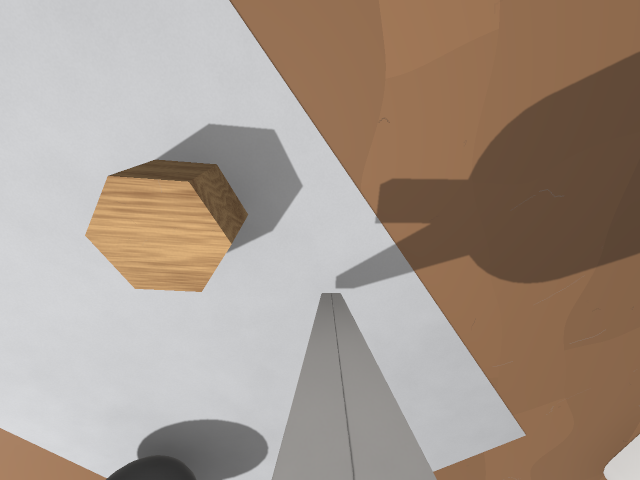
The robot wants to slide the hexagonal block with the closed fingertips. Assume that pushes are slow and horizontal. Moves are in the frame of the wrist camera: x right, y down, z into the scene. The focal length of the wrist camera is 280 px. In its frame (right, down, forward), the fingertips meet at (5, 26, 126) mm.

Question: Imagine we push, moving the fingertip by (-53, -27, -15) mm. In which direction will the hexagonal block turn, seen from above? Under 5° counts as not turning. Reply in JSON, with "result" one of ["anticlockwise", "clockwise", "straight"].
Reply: {"result": "clockwise"}

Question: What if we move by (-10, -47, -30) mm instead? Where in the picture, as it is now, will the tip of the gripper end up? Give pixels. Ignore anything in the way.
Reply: (303, 179)

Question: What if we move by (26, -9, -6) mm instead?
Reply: (391, 280)
